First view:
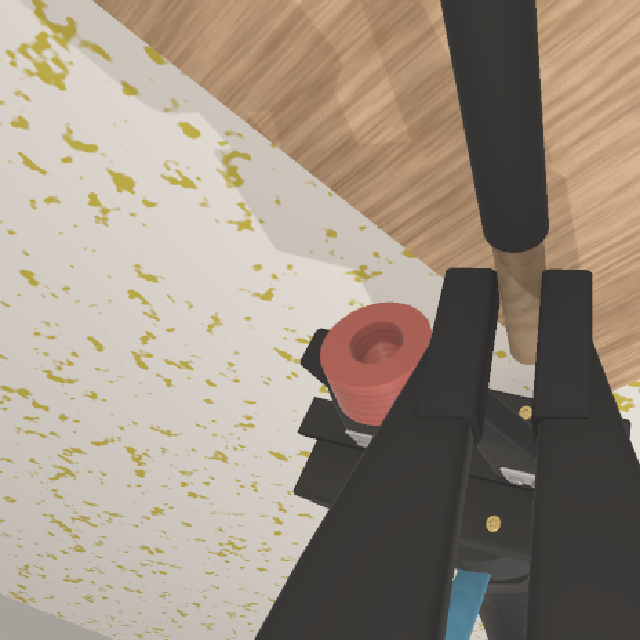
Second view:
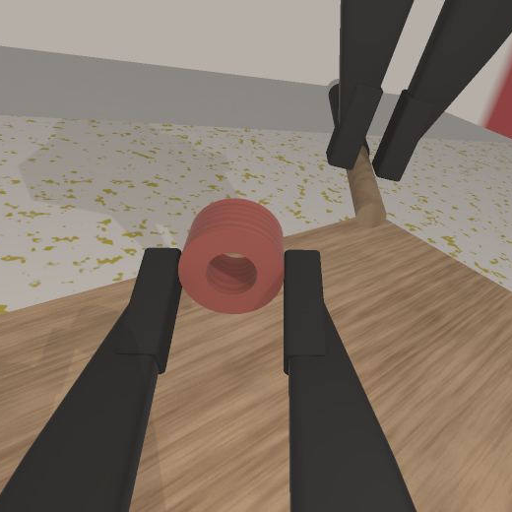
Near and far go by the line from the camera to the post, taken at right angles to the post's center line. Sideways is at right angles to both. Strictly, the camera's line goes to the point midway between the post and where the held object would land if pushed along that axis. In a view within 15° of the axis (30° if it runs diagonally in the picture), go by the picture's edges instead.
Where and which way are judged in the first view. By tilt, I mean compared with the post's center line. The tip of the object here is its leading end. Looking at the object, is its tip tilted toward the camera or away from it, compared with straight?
away
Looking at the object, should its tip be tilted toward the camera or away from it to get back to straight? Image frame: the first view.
toward
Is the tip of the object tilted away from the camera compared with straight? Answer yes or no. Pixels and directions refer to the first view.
yes
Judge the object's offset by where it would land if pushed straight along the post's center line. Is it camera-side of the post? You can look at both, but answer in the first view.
No.
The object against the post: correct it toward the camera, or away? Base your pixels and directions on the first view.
toward the camera
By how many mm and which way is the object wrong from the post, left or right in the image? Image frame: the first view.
29.7 mm left
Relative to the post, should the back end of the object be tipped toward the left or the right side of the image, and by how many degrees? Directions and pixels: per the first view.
Toward the right side, 3 degrees
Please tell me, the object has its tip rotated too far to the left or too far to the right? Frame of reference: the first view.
Too far to the right.
